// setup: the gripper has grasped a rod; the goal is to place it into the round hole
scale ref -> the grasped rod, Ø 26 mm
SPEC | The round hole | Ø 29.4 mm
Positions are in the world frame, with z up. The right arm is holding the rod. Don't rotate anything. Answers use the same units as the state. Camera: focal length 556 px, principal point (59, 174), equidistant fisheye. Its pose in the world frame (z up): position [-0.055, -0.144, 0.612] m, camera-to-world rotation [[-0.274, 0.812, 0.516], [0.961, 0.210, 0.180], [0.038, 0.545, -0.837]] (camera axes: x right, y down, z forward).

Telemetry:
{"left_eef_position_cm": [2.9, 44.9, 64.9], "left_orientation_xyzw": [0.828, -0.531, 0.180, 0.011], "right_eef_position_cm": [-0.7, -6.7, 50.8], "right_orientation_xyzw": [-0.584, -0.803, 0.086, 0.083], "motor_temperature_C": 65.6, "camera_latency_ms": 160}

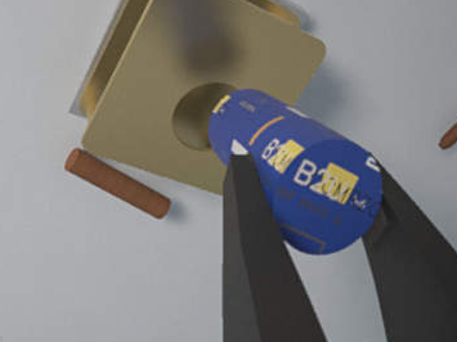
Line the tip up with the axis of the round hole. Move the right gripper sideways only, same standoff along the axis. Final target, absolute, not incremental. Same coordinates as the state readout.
[0.5, -6.8, 50.7]
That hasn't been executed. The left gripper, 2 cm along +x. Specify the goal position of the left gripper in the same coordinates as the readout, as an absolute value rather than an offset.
[4.9, 44.9, 64.9]
